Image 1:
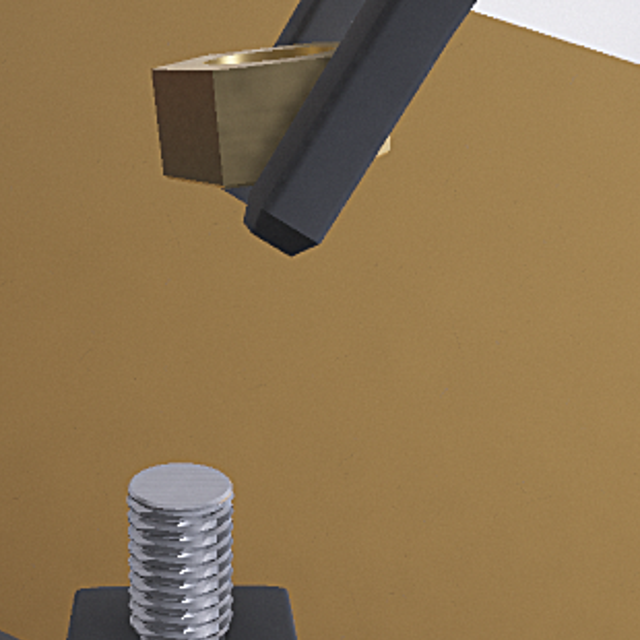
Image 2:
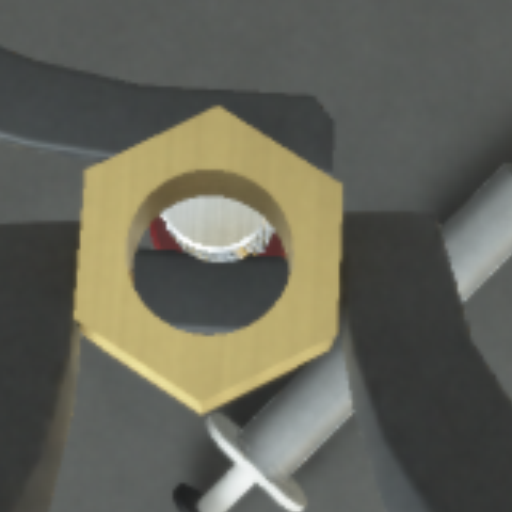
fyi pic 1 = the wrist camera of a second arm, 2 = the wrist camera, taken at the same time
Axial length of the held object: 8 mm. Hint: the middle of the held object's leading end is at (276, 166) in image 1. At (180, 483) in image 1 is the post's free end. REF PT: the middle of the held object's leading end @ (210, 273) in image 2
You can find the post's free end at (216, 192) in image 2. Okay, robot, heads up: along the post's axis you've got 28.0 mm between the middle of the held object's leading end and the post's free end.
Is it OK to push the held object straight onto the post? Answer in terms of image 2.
Not yet. Swing the held object's rear end 6° down in the image, pivoting on its leading end. Move the held object 8.1 mm up in the image. Then guide it straight on.
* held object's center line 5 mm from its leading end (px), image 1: (271, 102)
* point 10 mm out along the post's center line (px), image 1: (179, 379)
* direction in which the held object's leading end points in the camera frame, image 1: [0.11, 0.90, 0.41]
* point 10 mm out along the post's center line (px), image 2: (212, 179)
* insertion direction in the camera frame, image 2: [0.04, 0.15, 0.99]
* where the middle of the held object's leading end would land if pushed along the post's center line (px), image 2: (220, 291)
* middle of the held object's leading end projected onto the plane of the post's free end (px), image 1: (268, 479)

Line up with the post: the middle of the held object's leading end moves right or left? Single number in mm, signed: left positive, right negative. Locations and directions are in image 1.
8.0

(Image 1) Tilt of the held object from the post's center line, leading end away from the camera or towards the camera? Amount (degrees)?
towards, 1°

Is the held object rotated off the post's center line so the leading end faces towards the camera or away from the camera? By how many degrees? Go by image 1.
towards, 1°
